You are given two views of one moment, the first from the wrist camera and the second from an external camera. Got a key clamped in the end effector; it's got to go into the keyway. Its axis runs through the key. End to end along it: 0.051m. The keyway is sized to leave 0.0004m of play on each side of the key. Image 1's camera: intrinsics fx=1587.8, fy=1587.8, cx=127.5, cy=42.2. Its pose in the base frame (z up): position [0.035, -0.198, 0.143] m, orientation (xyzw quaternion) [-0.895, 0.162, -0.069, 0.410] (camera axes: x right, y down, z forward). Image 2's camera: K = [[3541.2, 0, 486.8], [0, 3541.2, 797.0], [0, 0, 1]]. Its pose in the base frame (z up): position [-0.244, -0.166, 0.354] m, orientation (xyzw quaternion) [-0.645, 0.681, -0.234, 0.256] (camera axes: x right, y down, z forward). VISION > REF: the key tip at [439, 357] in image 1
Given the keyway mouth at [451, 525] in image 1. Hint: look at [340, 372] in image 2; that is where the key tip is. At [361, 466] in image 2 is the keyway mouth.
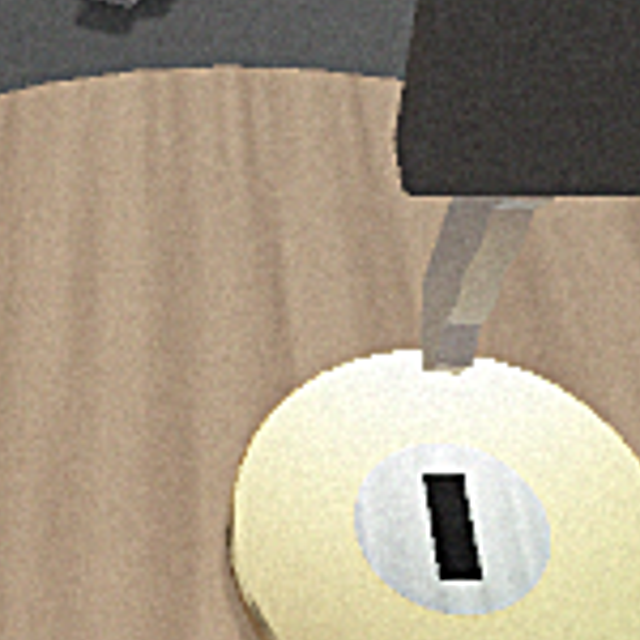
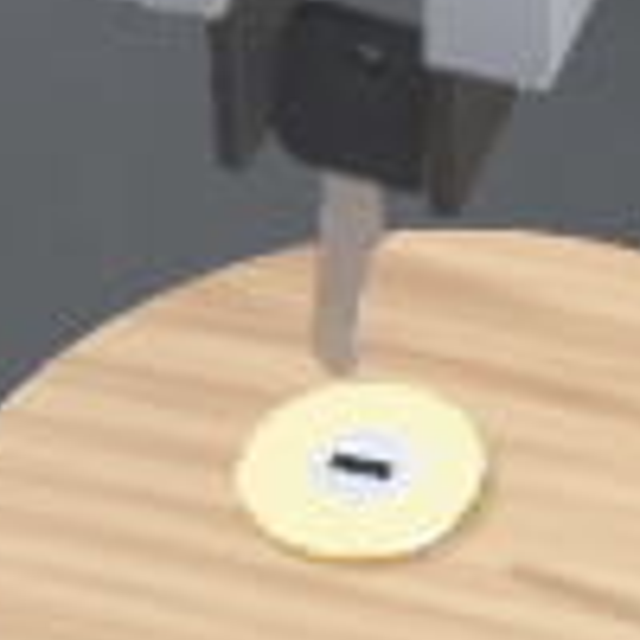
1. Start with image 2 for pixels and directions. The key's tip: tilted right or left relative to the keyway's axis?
Left
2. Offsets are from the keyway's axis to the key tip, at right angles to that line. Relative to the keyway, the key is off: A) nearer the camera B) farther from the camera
A
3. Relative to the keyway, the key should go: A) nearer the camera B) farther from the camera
B
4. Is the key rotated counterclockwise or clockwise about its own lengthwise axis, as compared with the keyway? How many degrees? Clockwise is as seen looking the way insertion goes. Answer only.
0°
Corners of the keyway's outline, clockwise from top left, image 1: [421, 473], [463, 473], [483, 579], [438, 580]
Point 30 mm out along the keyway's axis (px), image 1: [516, 234]
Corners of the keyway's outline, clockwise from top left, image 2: [333, 451], [396, 464], [388, 480], [325, 468]
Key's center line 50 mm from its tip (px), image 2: [373, 33]
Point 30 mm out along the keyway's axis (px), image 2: [342, 284]
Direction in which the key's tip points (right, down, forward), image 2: [-0.10, 0.66, 0.75]
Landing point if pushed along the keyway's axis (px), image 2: [352, 482]
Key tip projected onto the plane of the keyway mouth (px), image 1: [408, 524]
